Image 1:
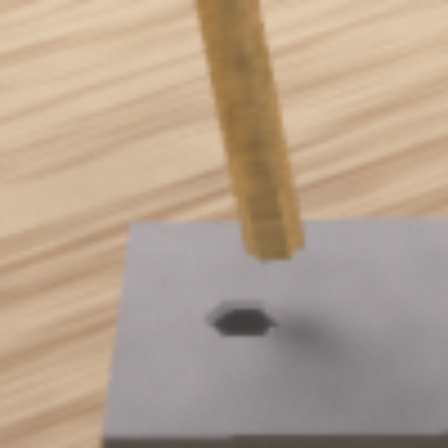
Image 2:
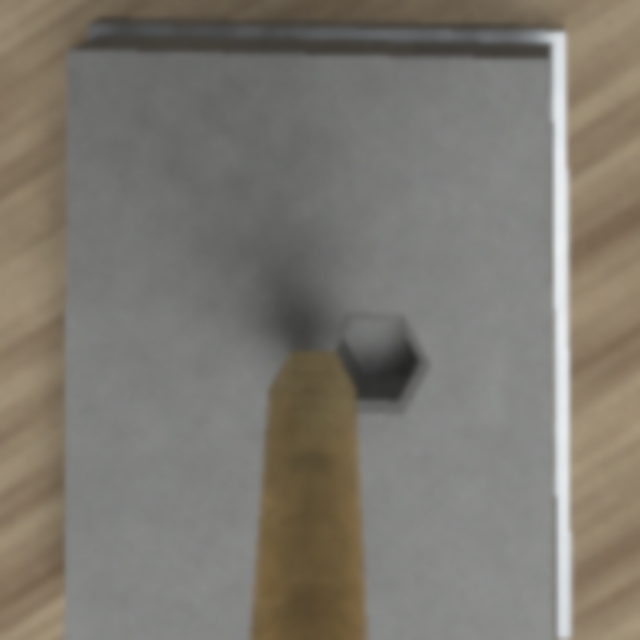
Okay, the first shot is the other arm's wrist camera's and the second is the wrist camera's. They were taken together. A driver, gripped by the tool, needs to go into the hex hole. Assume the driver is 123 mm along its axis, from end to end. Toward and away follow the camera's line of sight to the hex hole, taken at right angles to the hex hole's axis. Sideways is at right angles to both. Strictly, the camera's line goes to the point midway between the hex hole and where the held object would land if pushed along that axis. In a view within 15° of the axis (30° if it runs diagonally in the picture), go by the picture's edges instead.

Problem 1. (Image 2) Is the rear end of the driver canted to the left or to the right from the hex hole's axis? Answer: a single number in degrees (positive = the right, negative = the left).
+9
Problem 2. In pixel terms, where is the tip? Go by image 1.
(275, 250)
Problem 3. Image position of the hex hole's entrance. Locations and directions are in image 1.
(243, 317)
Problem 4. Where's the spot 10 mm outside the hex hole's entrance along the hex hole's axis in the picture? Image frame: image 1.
(240, 251)
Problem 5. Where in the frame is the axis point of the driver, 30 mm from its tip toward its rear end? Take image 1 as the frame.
(234, 42)
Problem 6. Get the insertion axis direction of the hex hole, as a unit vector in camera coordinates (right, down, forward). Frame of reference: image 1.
[0.07, 0.94, 0.35]
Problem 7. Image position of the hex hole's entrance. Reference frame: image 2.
(374, 363)
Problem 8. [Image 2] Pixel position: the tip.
(312, 387)
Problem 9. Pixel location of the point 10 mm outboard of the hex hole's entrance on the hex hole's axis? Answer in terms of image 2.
(362, 392)
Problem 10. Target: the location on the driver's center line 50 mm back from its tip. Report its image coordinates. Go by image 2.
(308, 627)
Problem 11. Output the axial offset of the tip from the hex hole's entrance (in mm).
10.2 mm
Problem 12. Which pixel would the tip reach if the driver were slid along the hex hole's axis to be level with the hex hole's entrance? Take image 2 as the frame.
(327, 358)
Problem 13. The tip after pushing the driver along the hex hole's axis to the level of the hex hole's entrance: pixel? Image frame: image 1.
(278, 318)
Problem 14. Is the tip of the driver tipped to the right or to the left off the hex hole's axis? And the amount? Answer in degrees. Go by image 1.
right, 8°
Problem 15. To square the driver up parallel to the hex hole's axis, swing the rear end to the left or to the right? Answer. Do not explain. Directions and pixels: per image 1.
right
